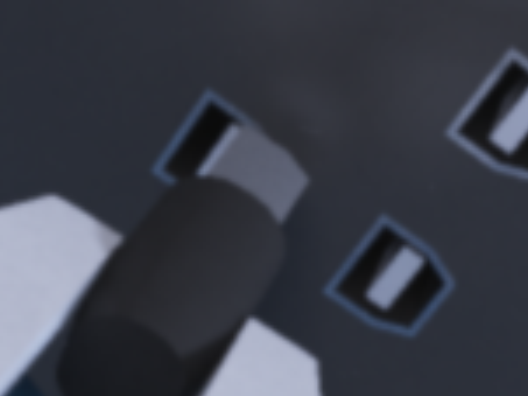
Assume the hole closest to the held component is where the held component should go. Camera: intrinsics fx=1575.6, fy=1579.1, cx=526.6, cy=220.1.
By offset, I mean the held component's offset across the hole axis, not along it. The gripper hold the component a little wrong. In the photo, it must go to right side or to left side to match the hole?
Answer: Left side
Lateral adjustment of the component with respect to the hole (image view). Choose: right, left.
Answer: Left
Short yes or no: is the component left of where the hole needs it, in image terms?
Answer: No
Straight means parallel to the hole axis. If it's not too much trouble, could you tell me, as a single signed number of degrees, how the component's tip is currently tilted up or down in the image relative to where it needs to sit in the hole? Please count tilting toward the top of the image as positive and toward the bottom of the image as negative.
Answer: +6°
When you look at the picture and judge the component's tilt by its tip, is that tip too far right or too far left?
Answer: The tip is too far right.
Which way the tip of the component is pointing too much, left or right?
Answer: It points too much to the right.
